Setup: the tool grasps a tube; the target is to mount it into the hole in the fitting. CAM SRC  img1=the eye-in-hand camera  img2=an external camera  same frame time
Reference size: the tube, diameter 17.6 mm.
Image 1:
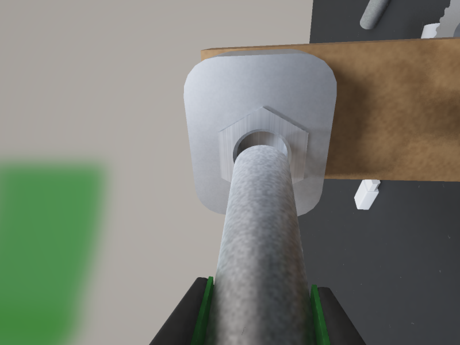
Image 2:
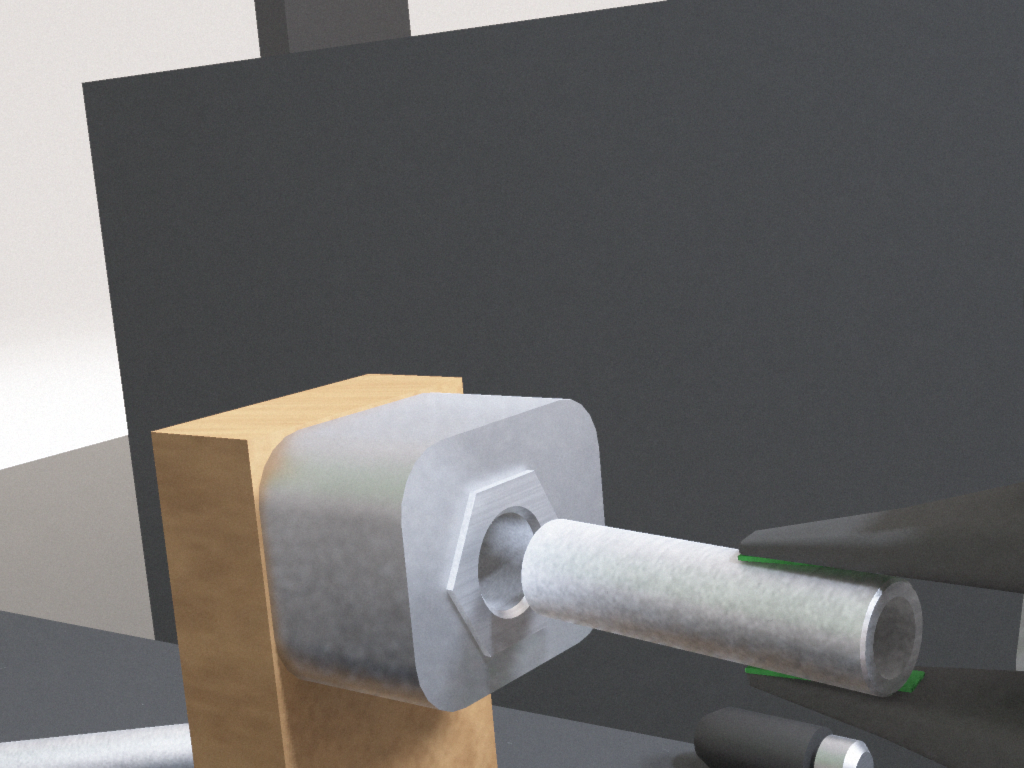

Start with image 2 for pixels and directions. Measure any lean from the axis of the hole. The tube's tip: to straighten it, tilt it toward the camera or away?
Toward, by 7°.
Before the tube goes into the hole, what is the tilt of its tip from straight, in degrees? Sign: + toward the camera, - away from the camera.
-7°
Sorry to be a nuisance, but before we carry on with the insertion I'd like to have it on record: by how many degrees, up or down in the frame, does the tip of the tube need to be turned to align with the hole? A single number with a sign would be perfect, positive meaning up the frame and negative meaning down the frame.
-3°
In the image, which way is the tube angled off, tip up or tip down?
Tip up
